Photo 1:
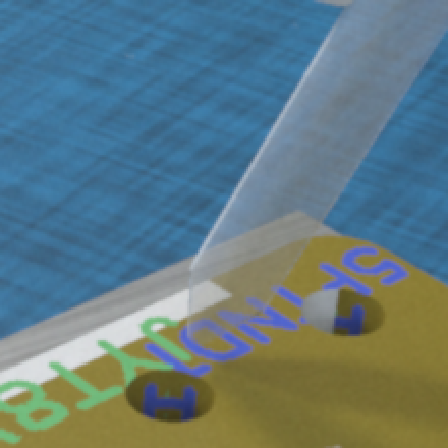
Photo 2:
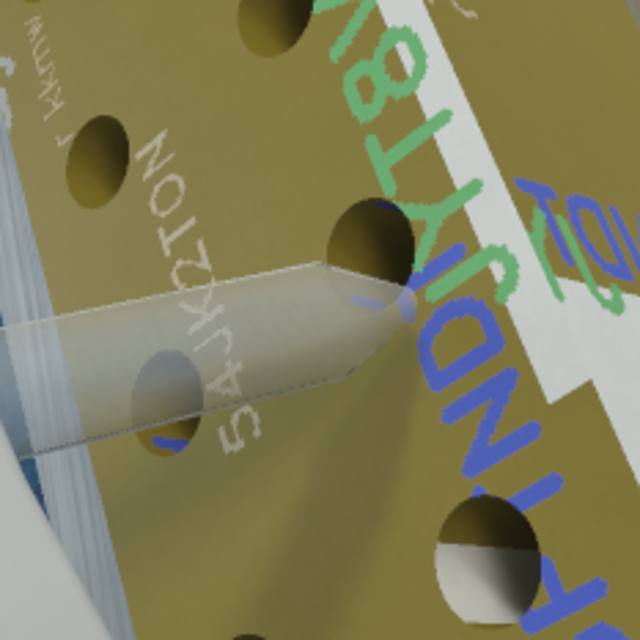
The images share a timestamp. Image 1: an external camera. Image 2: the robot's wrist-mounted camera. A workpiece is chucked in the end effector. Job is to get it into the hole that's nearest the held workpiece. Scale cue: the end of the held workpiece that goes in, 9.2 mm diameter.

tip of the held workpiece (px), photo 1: (196, 337)
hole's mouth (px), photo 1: (170, 395)
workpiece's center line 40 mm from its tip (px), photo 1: (372, 56)
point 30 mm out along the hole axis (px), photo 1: (192, 146)
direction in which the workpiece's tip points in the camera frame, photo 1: [-0.37, 0.58, 0.72]
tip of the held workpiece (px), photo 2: (408, 302)
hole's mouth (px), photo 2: (369, 254)
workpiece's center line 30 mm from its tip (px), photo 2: (82, 376)
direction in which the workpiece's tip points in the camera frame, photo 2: [0.87, -0.10, 0.47]
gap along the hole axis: 2.7 mm
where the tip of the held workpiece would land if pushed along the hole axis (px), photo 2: (429, 306)
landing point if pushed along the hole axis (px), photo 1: (194, 357)
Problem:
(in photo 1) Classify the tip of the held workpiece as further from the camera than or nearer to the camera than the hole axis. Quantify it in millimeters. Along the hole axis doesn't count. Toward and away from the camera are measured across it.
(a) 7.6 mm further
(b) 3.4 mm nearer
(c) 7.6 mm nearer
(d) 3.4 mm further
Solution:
a
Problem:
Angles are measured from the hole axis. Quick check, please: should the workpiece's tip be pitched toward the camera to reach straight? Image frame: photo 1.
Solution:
Yes
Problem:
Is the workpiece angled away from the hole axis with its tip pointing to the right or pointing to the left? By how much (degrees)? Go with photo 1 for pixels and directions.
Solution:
left, 21°
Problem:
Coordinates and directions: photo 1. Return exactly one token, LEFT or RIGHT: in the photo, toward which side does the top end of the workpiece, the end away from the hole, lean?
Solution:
RIGHT
